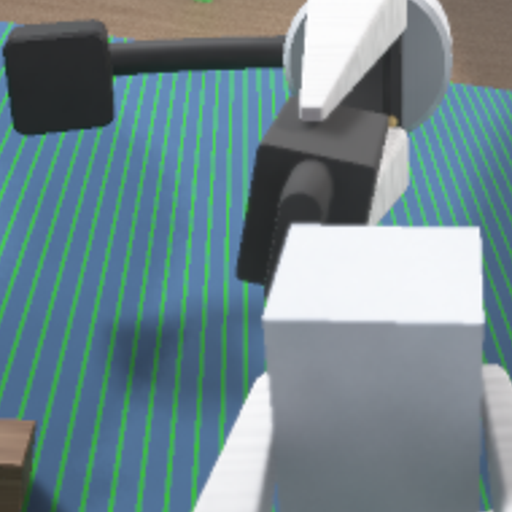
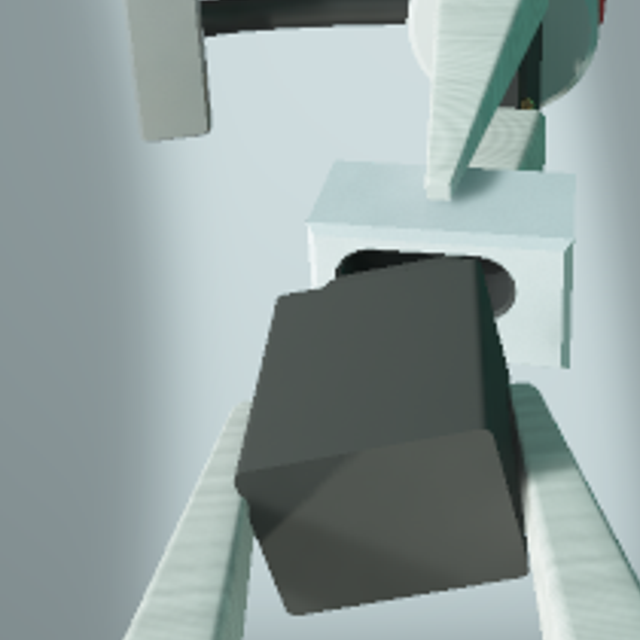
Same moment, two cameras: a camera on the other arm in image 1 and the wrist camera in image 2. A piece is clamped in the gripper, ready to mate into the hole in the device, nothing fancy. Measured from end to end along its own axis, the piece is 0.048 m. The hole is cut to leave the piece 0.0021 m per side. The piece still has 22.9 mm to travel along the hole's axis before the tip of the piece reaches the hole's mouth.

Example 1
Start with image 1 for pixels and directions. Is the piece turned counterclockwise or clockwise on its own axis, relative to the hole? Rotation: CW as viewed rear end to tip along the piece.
counterclockwise

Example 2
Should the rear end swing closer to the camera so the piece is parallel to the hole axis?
yes

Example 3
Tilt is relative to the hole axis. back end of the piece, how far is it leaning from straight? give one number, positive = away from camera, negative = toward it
+8°

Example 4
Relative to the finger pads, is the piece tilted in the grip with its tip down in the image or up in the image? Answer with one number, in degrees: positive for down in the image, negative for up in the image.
+4

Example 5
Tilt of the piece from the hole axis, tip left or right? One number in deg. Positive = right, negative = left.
-2

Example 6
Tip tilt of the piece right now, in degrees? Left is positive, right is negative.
+2°

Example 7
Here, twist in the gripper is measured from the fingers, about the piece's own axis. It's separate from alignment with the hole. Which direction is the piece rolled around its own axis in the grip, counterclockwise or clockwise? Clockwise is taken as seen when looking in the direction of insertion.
counterclockwise
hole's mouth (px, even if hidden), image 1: (367, 334)
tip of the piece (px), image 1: (292, 254)
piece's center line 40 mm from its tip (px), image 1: (322, 178)
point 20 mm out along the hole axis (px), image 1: (377, 266)
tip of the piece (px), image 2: (398, 286)
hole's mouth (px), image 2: (424, 285)
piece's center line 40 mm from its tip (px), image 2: (388, 476)
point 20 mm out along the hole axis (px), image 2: (407, 355)
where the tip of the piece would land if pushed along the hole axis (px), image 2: (419, 210)
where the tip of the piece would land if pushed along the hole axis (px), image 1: (270, 330)
